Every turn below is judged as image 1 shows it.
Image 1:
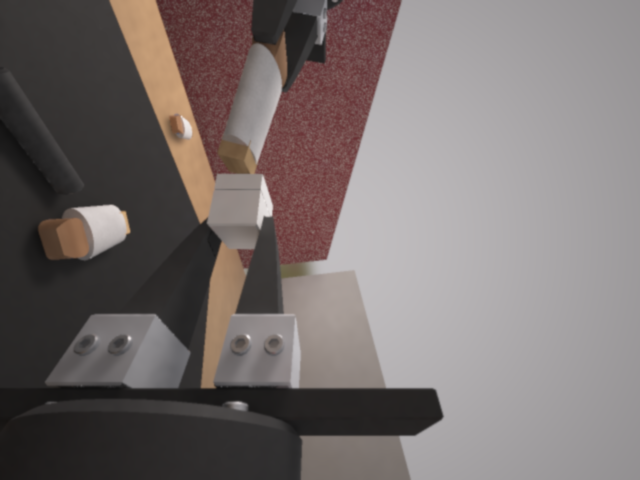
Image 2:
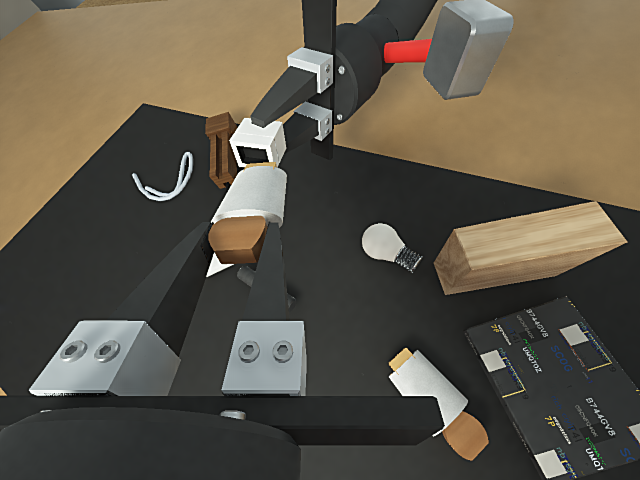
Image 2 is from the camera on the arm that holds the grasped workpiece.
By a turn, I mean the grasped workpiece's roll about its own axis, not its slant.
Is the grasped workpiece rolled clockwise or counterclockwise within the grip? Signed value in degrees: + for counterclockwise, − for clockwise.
-4.8
